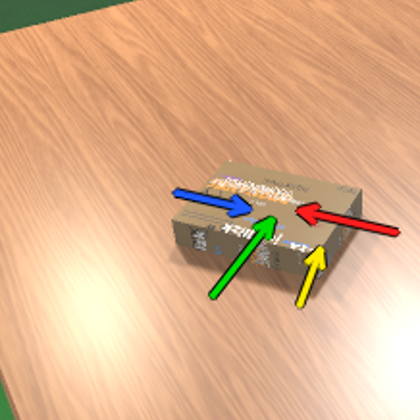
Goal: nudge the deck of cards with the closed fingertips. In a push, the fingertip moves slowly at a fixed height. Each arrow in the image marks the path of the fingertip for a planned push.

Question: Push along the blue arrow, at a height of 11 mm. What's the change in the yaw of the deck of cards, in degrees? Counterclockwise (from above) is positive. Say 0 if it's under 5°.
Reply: 0
